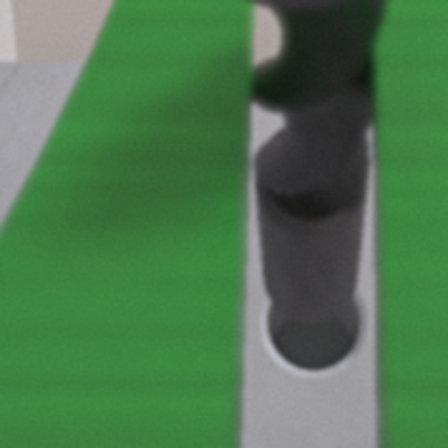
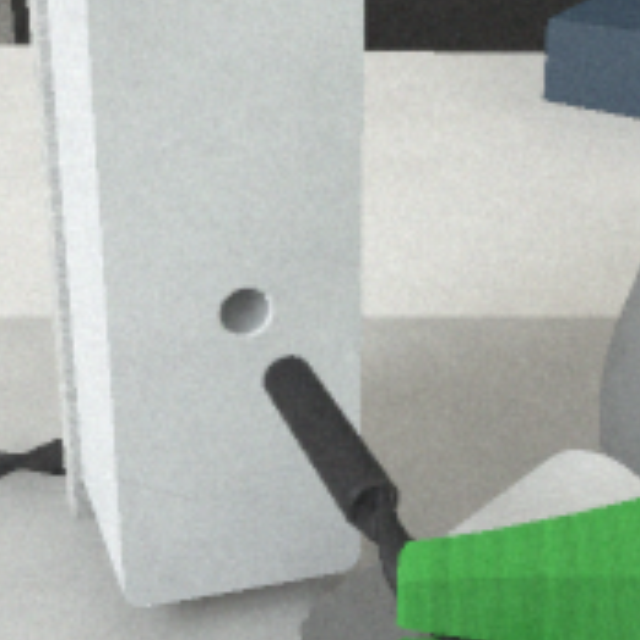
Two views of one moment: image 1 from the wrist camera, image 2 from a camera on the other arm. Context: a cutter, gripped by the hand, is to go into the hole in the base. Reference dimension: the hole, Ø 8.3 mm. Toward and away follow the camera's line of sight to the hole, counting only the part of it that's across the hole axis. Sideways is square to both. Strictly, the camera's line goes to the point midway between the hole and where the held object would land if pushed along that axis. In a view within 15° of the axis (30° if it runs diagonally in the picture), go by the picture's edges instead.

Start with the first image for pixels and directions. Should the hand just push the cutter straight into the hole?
Yes. It's lined up and straight, so slide it straight in.
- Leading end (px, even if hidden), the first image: (310, 275)
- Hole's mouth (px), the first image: (313, 320)
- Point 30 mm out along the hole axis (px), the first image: (315, 250)
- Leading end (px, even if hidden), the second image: (285, 375)
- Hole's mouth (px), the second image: (245, 313)
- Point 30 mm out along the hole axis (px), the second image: (306, 405)
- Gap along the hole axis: 20.5 mm
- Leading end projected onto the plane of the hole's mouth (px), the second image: (245, 314)
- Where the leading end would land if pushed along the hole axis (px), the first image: (309, 321)
